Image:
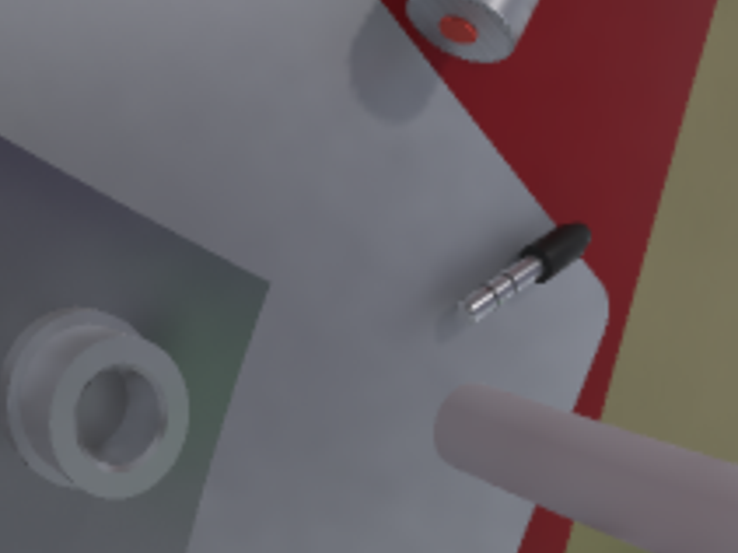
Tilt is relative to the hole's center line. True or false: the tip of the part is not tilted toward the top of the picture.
False
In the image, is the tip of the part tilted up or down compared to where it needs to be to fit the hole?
up
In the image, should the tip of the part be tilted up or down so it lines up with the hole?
down
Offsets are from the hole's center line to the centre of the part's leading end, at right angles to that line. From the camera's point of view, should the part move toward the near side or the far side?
Toward the near side.
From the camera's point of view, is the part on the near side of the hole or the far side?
The far side.
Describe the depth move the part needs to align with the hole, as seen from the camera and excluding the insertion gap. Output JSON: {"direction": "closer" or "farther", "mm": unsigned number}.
{"direction": "closer", "mm": 36.3}
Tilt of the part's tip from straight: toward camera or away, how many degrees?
Away, 8°
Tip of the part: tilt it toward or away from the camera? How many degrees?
Toward, 8°
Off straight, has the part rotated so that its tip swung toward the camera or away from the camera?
Away from the camera
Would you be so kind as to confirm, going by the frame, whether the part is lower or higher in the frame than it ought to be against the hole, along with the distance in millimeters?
Higher, 14.8 mm
